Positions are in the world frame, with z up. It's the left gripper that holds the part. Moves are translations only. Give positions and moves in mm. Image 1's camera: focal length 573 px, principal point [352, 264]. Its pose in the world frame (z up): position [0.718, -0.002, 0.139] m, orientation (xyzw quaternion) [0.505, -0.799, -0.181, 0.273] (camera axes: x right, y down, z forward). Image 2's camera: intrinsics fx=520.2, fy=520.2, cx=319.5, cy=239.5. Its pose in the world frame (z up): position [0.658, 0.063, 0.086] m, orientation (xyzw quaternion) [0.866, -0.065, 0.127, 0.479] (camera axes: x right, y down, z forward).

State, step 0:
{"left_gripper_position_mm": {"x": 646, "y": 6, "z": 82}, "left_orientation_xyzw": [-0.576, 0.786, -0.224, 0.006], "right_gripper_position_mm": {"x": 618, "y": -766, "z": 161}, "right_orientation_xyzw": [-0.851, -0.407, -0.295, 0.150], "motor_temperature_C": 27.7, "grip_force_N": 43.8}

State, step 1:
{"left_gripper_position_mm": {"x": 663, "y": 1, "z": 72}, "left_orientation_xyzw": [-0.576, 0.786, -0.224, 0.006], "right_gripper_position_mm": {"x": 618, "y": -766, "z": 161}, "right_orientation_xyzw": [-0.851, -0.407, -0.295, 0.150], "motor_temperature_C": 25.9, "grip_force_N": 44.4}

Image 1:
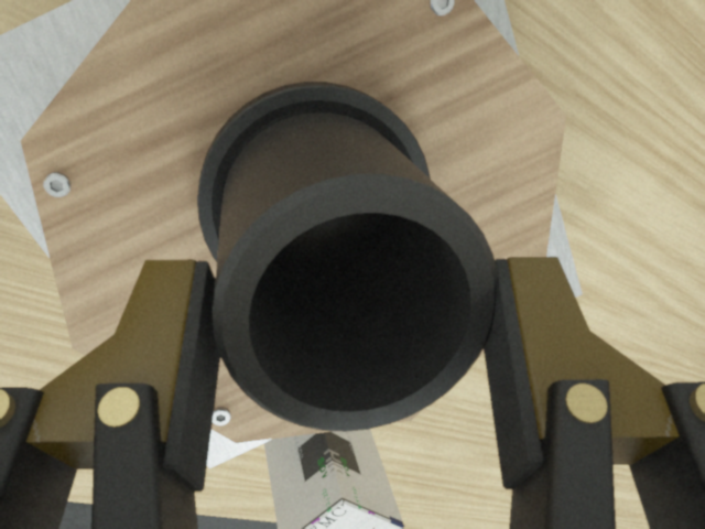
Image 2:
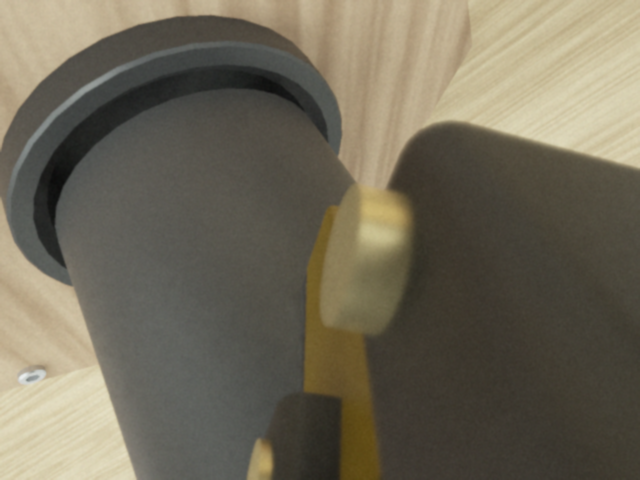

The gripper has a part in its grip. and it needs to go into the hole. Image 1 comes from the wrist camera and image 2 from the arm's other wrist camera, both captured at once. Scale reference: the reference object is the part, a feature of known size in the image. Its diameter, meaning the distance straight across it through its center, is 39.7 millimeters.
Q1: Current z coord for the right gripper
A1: 161
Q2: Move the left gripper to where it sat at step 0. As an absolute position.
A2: {"x": 646, "y": 6, "z": 82}
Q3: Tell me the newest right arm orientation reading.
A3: [-0.851, -0.407, -0.295, 0.150]
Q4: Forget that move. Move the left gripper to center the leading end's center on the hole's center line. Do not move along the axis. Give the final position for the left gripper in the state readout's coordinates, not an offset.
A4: {"x": 663, "y": 1, "z": 72}
